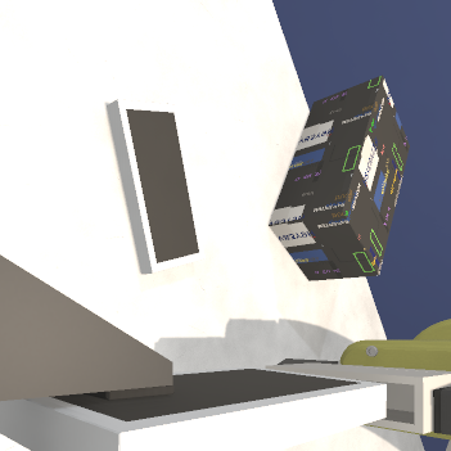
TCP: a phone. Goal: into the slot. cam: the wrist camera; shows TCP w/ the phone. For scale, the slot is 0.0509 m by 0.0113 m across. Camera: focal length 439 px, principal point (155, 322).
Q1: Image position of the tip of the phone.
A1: (308, 388)
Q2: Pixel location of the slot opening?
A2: (332, 394)
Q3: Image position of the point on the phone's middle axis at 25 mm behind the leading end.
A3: (264, 395)
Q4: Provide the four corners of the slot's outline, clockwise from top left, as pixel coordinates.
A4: (270, 372), (414, 384), (414, 424), (270, 402)
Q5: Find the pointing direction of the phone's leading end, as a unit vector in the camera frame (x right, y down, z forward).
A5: [0.75, 0.02, 0.66]
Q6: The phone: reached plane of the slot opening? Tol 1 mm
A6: no
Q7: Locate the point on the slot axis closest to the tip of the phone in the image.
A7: (321, 396)
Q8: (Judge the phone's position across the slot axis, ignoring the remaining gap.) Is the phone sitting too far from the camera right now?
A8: Yes
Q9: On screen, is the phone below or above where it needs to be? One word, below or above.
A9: above
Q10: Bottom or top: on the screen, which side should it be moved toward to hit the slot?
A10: bottom
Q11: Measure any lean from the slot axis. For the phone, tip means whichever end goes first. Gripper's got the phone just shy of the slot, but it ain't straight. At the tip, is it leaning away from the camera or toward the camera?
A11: Away
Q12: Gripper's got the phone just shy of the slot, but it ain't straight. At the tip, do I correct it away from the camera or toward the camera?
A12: Toward
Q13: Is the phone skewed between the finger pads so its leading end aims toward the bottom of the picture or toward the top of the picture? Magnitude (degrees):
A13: 0°
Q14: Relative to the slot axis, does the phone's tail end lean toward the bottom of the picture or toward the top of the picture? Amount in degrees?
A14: 1° down
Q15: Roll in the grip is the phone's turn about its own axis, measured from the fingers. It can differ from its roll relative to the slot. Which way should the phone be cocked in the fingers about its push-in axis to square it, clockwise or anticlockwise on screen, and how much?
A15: anticlockwise, 3°
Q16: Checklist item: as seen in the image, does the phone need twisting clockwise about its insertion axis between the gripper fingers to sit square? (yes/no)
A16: No
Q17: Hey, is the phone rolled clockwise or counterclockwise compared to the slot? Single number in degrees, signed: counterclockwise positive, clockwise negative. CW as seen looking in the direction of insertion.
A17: -3
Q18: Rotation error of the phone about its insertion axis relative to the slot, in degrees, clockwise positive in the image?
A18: +3
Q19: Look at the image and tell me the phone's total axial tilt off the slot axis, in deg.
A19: 4
